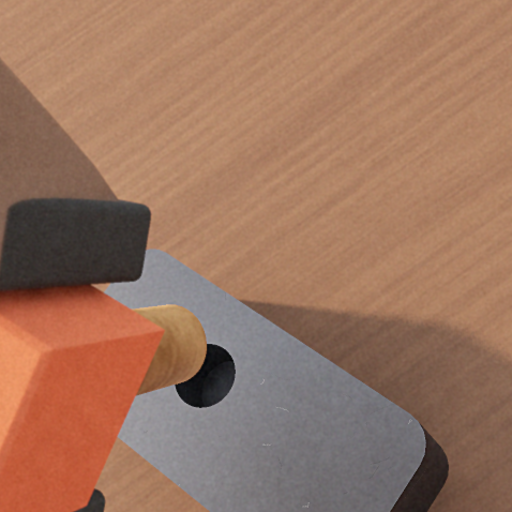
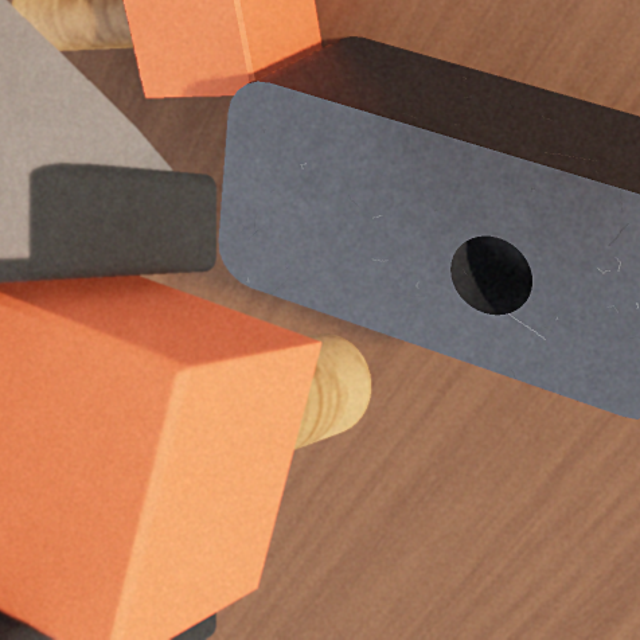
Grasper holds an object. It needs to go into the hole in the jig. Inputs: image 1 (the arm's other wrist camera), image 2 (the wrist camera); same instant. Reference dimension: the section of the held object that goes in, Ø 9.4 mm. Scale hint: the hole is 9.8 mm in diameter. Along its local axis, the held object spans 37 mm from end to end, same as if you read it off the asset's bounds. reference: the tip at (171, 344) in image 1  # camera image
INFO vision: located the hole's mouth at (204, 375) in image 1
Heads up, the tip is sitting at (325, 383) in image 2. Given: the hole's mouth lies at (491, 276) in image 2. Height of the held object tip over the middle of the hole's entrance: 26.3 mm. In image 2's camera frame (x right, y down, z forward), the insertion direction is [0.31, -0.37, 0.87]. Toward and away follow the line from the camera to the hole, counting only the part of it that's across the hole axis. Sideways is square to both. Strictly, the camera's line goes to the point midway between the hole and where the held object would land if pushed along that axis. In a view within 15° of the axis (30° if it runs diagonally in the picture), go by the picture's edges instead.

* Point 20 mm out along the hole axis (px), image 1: (144, 339)
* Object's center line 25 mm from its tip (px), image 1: (26, 374)
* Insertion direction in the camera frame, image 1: [0.23, 0.37, 0.90]
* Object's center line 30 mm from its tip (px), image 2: (106, 443)
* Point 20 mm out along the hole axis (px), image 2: (424, 360)
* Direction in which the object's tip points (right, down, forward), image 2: [0.32, 0.00, 0.95]
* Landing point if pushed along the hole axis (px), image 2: (429, 270)
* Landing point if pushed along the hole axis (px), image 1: (247, 391)
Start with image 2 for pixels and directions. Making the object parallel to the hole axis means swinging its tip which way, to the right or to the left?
Left
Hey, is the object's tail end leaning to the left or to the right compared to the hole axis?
Left
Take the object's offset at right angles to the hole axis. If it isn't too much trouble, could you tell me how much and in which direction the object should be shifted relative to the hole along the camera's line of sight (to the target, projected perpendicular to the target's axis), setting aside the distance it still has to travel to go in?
4.7 mm toward the camera
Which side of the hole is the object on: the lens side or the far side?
the far side
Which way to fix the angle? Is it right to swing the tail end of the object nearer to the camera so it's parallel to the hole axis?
No
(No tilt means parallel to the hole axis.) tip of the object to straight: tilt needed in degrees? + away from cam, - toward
-16°
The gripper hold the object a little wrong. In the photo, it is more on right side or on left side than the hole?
Left side
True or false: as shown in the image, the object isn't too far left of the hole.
False
